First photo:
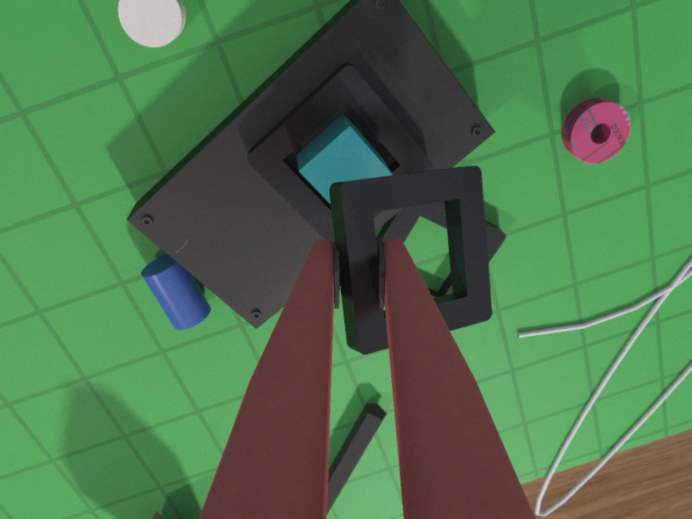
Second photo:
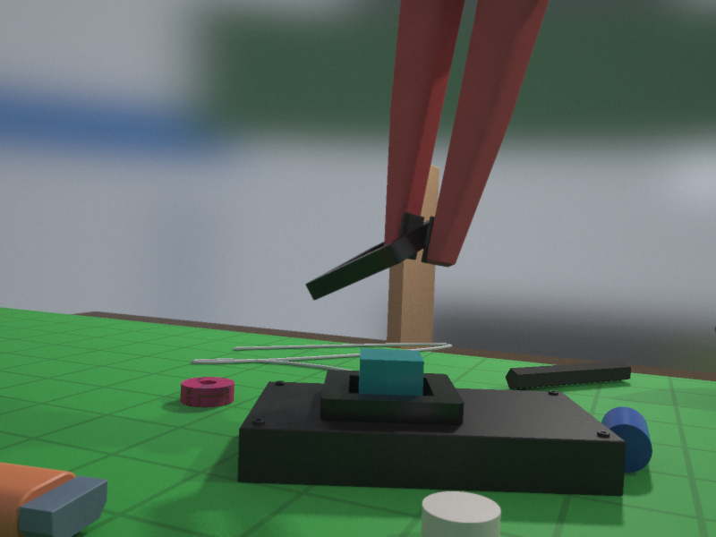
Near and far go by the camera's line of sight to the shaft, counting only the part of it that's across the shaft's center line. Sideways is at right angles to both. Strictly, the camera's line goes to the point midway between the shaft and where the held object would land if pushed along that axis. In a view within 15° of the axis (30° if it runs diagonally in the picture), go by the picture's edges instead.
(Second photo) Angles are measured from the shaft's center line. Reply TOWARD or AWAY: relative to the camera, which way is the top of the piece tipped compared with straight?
TOWARD
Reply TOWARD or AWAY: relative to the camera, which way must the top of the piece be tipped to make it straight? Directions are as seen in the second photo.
AWAY
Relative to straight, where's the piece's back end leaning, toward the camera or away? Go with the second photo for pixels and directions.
It's leaning toward the camera.
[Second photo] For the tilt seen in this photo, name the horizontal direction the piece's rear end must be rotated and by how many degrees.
Right, 29°
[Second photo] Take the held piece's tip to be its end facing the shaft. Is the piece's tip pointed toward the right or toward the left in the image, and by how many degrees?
Toward the right, 29°
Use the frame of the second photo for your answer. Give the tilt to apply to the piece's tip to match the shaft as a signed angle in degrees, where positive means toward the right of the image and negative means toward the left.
-29°
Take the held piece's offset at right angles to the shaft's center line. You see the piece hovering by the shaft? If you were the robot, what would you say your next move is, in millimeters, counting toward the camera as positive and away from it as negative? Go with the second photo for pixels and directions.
+22.1 mm
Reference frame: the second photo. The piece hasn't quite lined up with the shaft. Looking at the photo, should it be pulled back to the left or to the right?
It should be pulled back to the right.
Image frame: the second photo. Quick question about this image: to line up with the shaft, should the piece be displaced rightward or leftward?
It should be displaced rightward.
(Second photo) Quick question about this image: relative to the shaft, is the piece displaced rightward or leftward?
It's displaced leftward.
